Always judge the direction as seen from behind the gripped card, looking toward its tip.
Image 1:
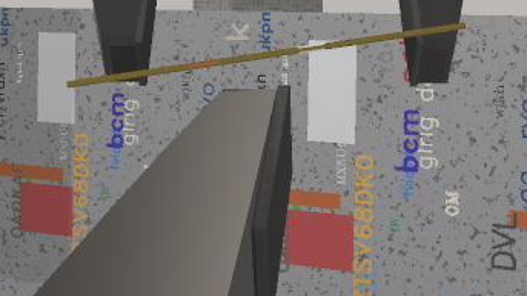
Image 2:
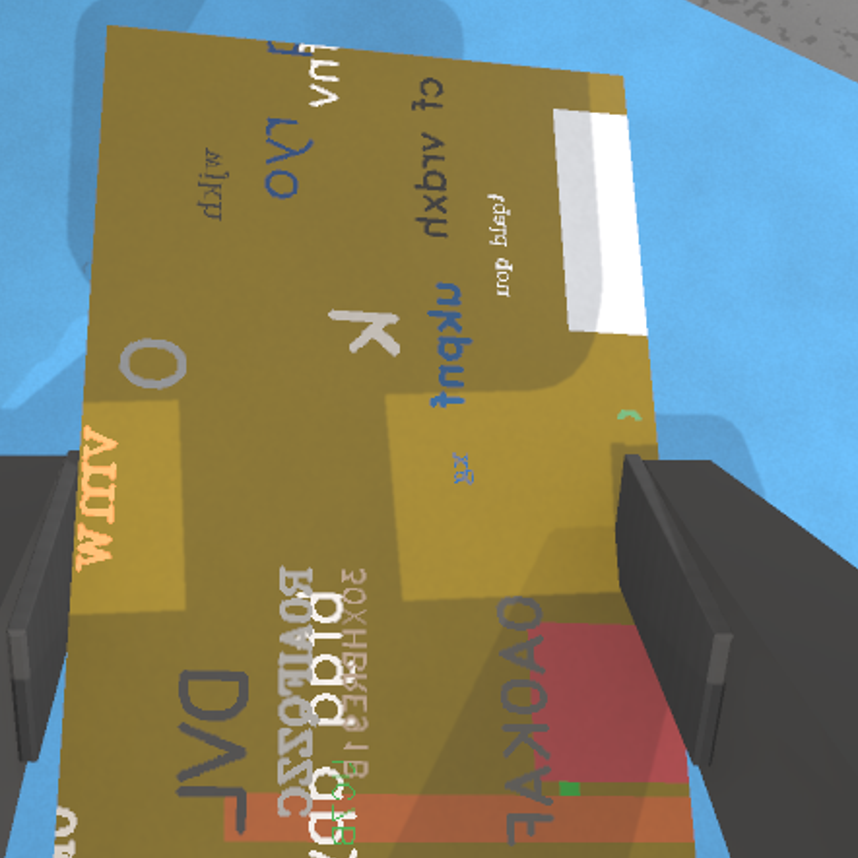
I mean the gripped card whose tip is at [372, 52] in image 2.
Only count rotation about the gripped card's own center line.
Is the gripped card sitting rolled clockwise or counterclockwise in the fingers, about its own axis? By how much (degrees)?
Clockwise, 9°

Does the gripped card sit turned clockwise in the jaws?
Yes
